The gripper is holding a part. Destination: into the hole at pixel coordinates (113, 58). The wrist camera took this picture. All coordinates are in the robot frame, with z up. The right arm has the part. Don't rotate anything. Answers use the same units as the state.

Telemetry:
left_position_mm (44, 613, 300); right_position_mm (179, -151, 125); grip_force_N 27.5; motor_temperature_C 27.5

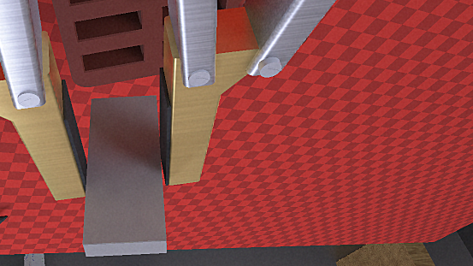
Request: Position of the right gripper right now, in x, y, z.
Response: (179, -151, 125)

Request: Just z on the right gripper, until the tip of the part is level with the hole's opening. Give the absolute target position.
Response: (179, -151, 95)
